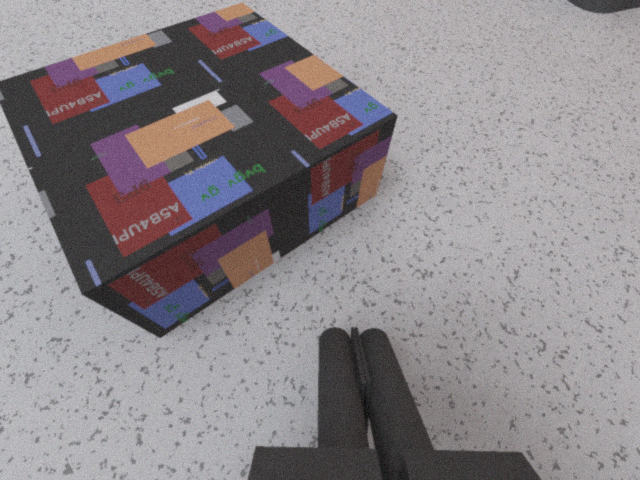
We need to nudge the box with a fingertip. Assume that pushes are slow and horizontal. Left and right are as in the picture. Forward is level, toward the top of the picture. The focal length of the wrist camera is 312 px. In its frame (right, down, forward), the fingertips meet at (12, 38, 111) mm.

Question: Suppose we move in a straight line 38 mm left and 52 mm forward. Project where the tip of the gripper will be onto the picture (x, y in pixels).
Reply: (260, 225)

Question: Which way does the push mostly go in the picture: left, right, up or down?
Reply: up

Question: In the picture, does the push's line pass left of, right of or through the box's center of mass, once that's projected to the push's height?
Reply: Through it

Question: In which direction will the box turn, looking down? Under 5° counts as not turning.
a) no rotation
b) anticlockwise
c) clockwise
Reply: a
